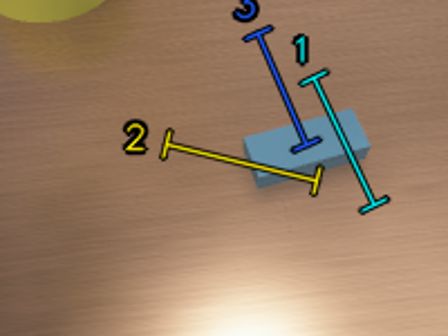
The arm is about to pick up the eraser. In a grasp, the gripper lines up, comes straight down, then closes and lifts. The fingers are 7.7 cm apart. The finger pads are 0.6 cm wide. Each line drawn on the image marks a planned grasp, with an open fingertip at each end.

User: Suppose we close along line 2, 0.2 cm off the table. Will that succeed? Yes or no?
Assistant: No
